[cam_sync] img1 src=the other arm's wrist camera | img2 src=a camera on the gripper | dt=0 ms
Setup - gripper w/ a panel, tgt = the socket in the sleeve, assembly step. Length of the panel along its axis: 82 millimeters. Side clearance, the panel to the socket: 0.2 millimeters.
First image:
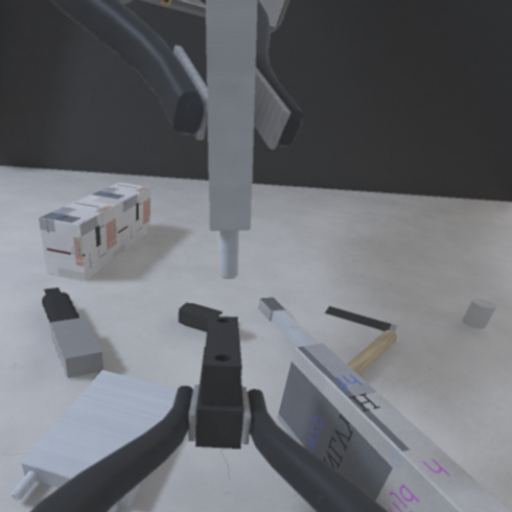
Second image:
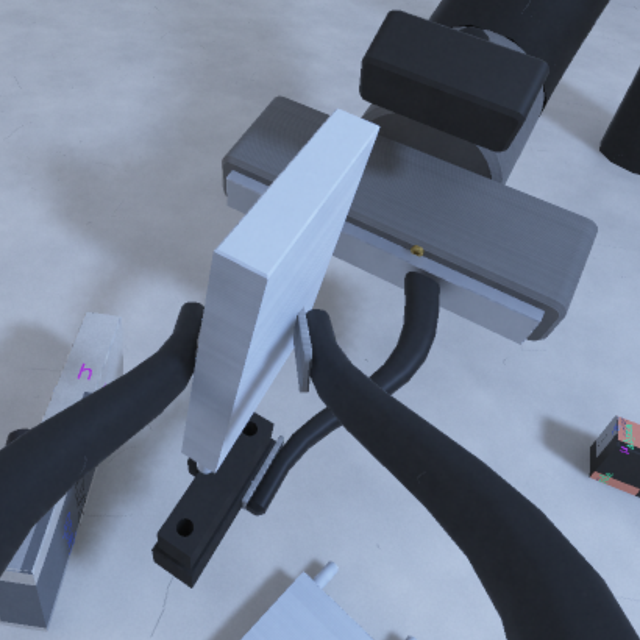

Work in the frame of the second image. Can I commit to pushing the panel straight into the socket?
No. Swing the panel's tail end 5° left and 2° closer to the camera, pivoting on its tip. Shift the panel 4 mm left and 7 mm closer to the camera. Then push it straight in.
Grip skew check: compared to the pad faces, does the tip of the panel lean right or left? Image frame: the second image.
left
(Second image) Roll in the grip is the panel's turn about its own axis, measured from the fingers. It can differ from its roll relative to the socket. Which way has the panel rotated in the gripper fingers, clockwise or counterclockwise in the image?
Clockwise
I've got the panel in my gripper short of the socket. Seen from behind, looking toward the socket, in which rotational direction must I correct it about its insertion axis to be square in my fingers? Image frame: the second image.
Counter-clockwise
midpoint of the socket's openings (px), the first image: x=223, y=337
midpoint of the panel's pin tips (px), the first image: x=226, y=259
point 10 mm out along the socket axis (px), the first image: x=224, y=308
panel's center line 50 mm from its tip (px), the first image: x=227, y=39
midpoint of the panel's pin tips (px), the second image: x=239, y=412
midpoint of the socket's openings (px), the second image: x=219, y=475
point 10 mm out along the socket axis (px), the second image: x=220, y=462
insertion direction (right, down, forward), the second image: [-0.04, 0.63, 0.78]
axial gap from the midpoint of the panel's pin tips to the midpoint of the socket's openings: 27 mm
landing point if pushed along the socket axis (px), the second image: x=234, y=453
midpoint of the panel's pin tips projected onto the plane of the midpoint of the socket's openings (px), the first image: x=222, y=346
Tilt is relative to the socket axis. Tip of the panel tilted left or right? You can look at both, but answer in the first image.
Right
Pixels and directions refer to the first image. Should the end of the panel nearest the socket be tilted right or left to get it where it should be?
left
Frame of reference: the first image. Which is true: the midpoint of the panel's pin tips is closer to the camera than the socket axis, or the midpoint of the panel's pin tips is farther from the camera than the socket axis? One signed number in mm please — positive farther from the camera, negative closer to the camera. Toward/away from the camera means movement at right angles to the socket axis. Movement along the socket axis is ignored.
-8
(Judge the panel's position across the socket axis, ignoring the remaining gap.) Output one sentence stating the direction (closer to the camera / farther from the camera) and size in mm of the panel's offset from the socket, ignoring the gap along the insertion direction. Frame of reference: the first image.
The panel is 8 mm closer to the camera.
